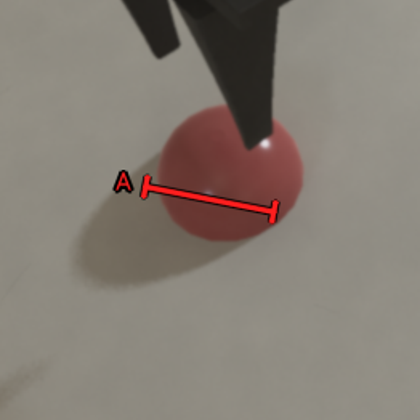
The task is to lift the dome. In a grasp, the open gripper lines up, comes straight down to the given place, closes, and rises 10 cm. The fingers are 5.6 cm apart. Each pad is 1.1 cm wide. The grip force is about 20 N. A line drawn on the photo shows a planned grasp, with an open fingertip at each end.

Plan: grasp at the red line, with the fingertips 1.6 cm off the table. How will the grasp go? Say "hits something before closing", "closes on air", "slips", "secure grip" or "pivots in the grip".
slips
